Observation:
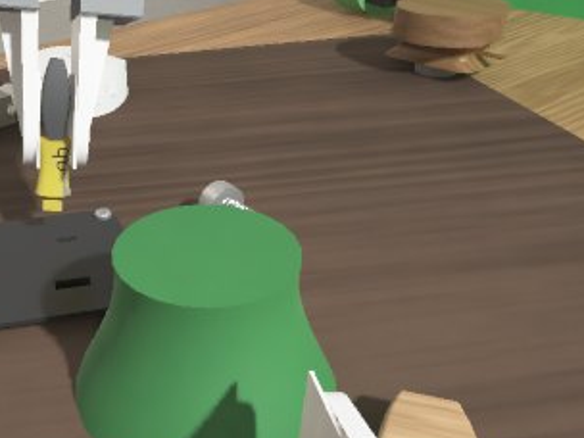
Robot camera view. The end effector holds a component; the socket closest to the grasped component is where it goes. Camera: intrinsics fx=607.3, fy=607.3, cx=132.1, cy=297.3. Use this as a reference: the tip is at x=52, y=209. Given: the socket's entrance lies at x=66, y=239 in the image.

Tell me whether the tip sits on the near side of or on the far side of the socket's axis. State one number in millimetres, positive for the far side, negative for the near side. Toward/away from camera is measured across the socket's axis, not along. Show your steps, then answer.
Tip at x=52, y=209, socket at x=66, y=239
Gap along the axis ≈ 12.1 mm
Pushed straight in, it lands at x=57, y=240
Its miss has a component of 0.1 px to the near side
Scale that way ≈ 1.51 px/mm
Offset = 0.1 / 1.51 = 0.1 mm
So: -0.1
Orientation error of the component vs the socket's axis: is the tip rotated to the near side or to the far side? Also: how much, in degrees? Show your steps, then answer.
Tip at x=52, y=209
30 mm back along its center line: x=55, y=119
If it were straight, that would be at x=38, y=120
The difference has a component of 0.6 px to the far side
At about 1.2 px/mm, that's 0.6 / 1.2 = 0.5 mm
Its rear end leans asin(0.5 / 30) = 1° that way, so its tip points to the near side
So: near side, 1°
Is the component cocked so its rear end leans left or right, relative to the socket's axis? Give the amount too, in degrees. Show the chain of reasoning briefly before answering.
Tip at x=52, y=209
30 mm back along its center line: x=55, y=119
If it were straight, that would be at x=38, y=120
The difference has a component of 16.8 px right
At about 3.34 px/mm, that's 16.8 / 3.34 = 5.0 mm
Its rear end leans asin(5.0 / 30) = 10° that way, so its tip points left
So: right, 10°
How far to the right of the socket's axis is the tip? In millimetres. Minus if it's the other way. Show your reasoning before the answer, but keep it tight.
Tip at x=52, y=209, socket at x=66, y=239
Gap along the axis ≈ 12.1 mm
Pushed straight in, it lands at x=57, y=240
Its miss has a component of 9.3 px left
Scale that way ≈ 2.94 px/mm
Offset = 9.3 / 2.94 = 3.2 mm
So: -3.2
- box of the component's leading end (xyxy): [42, 207, 62, 211]
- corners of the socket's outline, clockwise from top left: x=56, y=238, x=75, y=235, x=76, y=239, x=57, y=242
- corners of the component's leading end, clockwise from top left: x=42, y=207, x=61, y=207, x=62, y=211, x=43, y=210
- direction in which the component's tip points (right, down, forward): [-0.10, 0.82, 0.56]
